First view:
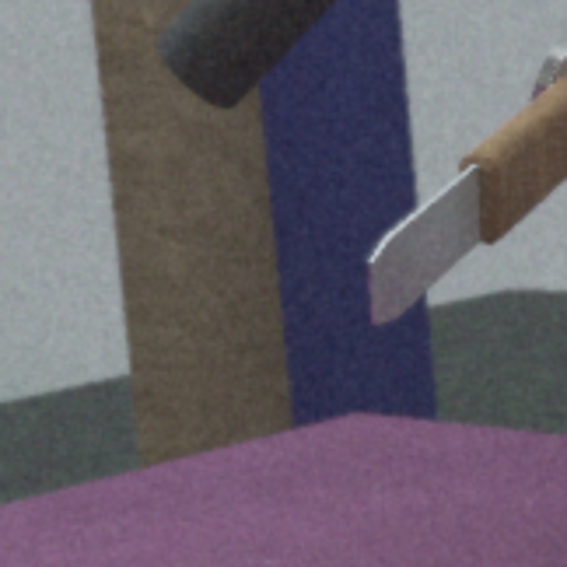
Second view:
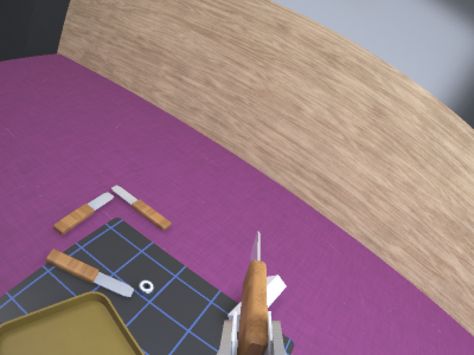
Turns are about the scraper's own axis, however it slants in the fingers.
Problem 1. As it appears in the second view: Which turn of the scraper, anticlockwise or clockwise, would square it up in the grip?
anticlockwise
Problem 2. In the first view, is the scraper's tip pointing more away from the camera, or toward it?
toward
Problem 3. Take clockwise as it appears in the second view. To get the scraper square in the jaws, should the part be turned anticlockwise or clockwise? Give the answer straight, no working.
anticlockwise
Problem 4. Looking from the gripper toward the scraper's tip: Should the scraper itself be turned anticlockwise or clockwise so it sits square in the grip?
anticlockwise
